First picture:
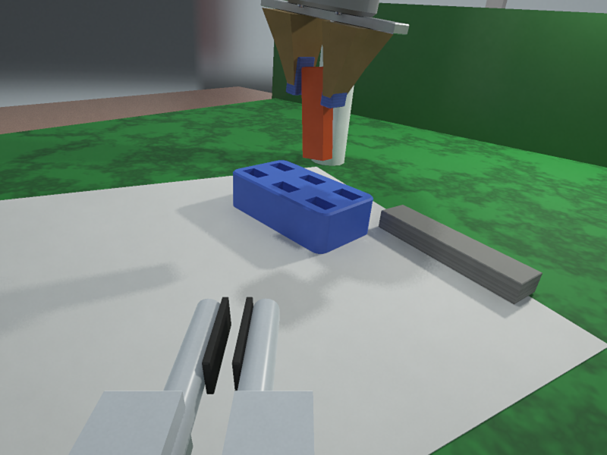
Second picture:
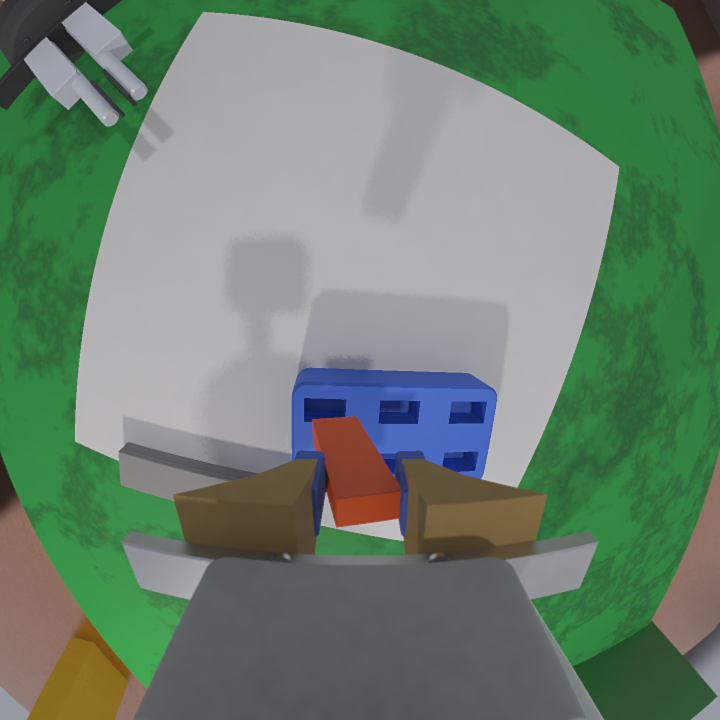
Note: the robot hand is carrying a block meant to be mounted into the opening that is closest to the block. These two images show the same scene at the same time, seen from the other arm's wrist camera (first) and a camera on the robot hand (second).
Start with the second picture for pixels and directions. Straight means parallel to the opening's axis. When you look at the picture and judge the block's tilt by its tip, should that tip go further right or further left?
The tip should go further right.
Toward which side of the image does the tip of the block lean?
Left
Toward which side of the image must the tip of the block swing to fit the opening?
Right
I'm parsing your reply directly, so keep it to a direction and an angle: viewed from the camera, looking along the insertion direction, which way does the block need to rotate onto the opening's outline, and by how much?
clockwise 3.3°
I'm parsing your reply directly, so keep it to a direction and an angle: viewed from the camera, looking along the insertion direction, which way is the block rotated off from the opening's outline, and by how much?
counterclockwise 3.3°
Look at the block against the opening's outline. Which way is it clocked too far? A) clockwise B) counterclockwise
B
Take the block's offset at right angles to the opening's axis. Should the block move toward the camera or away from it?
away
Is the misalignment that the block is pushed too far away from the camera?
No
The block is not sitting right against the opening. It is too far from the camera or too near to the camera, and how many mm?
Too near to the camera, by 4.4 mm.
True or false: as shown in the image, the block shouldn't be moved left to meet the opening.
False
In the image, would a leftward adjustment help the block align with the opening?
Yes
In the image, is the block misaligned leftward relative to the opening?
No
